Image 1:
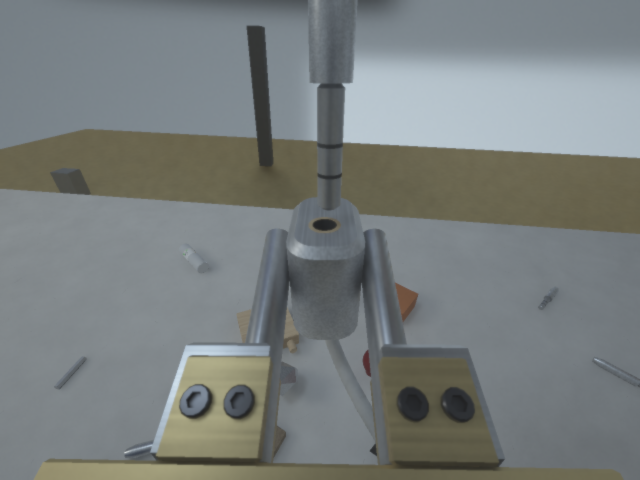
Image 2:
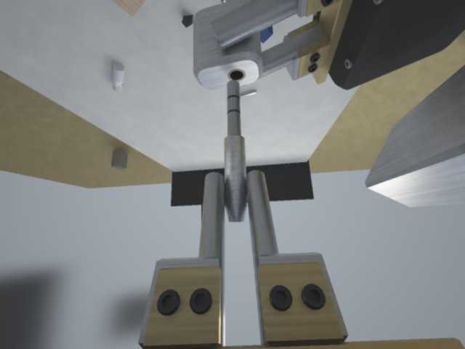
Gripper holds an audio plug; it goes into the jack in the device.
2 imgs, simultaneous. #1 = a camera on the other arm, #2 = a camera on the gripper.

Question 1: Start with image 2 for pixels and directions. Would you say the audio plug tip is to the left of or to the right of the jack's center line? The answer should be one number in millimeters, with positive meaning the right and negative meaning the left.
-1.9
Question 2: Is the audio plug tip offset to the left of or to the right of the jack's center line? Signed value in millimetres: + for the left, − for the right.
1.9
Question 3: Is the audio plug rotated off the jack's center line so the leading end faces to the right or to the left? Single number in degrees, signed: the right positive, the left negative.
1.4
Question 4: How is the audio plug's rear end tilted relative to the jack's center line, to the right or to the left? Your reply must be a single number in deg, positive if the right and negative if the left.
-1.4
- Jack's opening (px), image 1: (324, 224)
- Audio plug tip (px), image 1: (328, 207)
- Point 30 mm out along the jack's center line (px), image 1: (324, 107)
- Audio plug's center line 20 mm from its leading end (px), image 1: (330, 130)
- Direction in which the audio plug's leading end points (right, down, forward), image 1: [0.00, 0.85, 0.52]
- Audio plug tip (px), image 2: (233, 82)
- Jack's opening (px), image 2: (236, 75)
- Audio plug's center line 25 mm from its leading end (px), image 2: (234, 129)
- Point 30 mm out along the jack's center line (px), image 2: (239, 130)
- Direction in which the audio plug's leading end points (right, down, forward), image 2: [-0.02, -0.98, 0.22]
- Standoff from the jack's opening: 4.7 mm
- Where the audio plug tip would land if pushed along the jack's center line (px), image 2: (232, 74)
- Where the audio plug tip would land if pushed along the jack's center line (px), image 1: (328, 221)
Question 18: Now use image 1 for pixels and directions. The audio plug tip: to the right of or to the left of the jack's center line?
Right
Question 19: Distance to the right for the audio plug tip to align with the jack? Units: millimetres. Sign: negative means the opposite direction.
-1.2
